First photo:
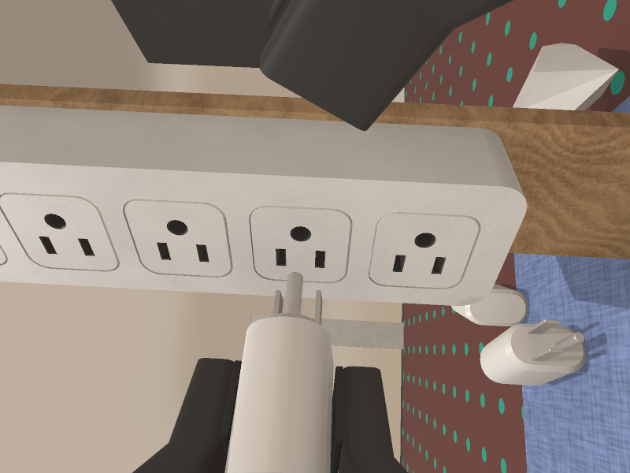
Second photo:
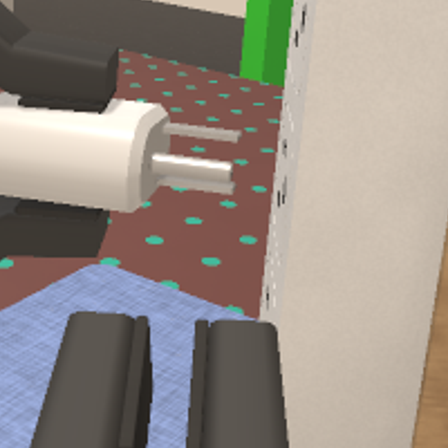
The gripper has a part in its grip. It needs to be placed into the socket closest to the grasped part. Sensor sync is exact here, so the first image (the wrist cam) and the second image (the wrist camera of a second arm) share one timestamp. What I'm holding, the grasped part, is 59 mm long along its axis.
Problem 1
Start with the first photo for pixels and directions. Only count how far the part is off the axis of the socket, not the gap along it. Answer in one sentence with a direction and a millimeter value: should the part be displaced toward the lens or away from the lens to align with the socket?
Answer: It should be displaced 6 mm toward the lens.

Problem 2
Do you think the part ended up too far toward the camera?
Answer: No

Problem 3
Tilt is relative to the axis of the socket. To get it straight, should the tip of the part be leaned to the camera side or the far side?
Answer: Lean it 7° to the far side.

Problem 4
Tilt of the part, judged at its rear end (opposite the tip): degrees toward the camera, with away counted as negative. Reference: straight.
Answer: -7°

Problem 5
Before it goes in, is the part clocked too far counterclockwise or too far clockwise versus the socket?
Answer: counterclockwise

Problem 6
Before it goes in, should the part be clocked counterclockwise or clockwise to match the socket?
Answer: clockwise

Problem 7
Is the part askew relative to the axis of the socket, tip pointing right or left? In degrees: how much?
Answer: Left, 1 deg
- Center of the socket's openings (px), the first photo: (300, 247)
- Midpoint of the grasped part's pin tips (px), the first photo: (297, 286)
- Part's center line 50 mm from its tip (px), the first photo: (282, 459)
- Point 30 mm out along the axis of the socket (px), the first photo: (292, 326)
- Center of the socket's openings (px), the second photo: (282, 180)
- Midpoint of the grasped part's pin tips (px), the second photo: (235, 167)
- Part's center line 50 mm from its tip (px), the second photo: (29, 140)
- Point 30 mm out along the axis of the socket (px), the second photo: (151, 169)
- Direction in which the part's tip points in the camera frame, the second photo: [0.99, 0.12, -0.12]
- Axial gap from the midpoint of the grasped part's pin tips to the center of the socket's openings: 11 mm
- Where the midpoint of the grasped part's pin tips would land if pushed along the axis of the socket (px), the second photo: (281, 171)
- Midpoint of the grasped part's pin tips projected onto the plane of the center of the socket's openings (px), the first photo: (300, 260)
